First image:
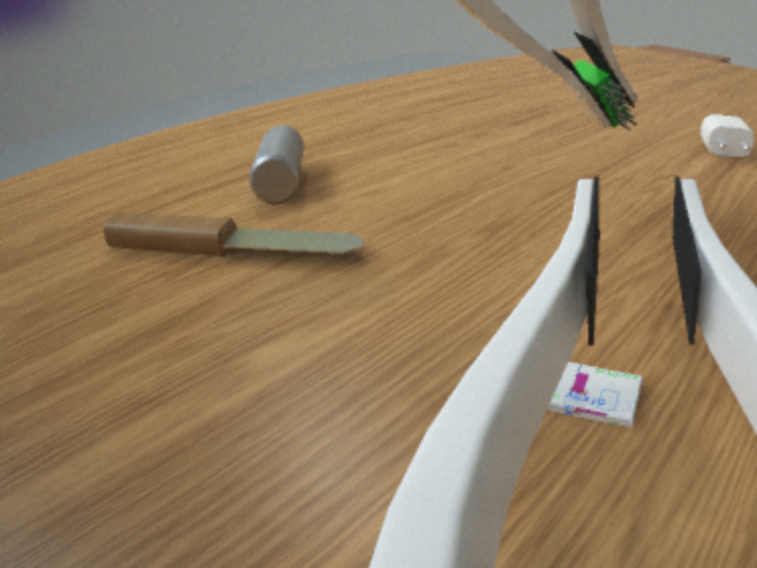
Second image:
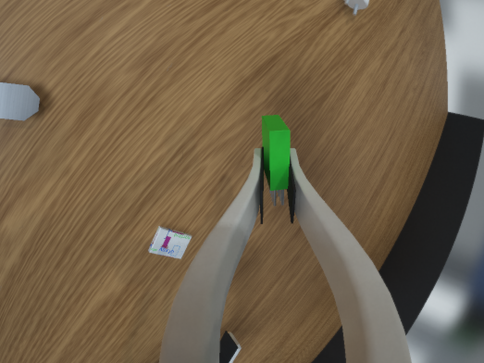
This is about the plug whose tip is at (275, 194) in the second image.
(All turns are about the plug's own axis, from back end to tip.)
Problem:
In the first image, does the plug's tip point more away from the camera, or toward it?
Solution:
toward
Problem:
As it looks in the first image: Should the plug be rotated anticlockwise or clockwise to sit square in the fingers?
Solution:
anticlockwise
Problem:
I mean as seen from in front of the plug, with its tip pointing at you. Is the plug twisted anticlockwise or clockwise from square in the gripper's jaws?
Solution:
clockwise
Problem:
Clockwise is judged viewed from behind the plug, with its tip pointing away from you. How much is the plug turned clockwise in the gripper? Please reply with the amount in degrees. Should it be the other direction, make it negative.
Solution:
-9
